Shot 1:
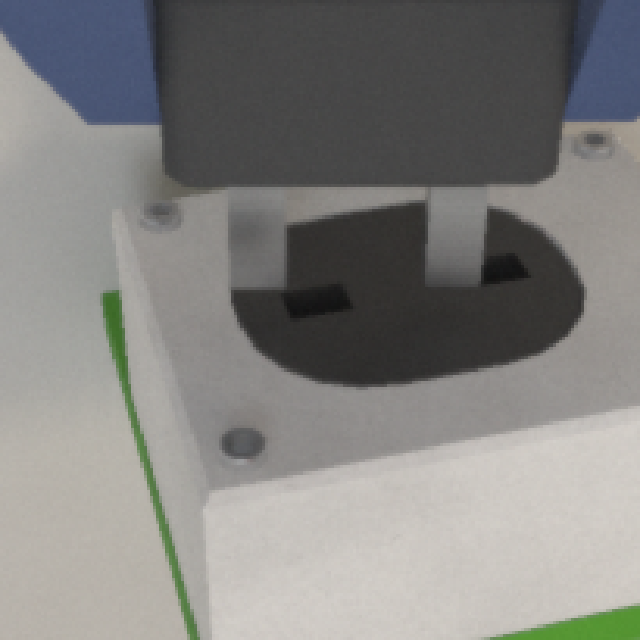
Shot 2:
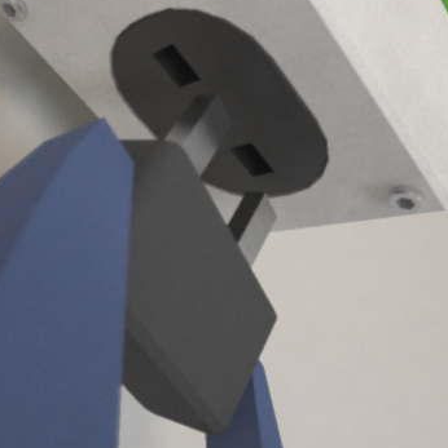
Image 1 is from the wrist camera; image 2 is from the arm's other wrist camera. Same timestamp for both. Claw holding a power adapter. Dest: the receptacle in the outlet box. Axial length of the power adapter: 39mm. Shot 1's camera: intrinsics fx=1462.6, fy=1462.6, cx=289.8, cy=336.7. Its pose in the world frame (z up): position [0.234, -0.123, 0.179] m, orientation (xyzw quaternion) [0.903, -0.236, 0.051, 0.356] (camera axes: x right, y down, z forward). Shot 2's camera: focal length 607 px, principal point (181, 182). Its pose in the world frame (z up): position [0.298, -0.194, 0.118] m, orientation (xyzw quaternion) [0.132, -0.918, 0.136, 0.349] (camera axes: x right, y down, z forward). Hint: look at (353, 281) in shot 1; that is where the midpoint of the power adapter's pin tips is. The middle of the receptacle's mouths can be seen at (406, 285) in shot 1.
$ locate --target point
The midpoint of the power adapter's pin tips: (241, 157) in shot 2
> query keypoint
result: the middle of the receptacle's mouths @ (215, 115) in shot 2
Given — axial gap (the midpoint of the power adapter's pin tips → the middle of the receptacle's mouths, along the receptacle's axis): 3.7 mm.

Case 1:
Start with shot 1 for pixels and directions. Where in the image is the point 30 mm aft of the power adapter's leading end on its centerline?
(361, 40)
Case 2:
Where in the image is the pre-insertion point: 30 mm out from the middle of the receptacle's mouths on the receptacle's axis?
(417, 60)
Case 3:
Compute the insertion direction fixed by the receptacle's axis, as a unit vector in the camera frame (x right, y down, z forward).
[0.01, 0.77, 0.64]
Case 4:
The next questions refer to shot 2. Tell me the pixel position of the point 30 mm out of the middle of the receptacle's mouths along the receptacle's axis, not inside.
(134, 254)
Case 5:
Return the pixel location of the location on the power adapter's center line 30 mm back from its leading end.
(154, 303)
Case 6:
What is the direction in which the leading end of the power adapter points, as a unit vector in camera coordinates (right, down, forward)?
[0.46, -0.71, 0.53]
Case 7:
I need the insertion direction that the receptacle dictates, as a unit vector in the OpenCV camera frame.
[0.42, -0.72, 0.55]
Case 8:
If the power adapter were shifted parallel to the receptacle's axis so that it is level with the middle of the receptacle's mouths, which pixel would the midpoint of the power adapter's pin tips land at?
(248, 142)
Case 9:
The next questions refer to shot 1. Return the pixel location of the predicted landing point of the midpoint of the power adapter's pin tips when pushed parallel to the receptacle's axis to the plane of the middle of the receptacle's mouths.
(353, 306)
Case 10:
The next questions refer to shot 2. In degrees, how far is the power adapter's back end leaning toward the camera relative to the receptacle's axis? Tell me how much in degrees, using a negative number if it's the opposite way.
-1
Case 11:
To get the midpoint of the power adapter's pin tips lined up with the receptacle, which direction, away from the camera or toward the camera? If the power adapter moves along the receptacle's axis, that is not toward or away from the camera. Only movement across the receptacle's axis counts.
Toward
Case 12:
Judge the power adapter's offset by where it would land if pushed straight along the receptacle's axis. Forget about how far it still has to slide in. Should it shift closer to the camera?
Yes
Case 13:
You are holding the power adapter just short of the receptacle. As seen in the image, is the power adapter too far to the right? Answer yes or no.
Yes
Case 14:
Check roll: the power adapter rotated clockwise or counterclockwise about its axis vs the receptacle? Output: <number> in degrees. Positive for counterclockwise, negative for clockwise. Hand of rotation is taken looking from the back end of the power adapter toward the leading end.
-14
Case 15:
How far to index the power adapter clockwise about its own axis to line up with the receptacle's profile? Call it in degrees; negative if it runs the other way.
-14
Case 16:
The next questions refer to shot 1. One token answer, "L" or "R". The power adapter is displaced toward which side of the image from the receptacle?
L
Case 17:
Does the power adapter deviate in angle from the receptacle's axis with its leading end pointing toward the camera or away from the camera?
Toward
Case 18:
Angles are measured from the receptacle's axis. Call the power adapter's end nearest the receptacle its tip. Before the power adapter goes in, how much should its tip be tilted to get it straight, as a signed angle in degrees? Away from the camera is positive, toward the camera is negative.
+3°
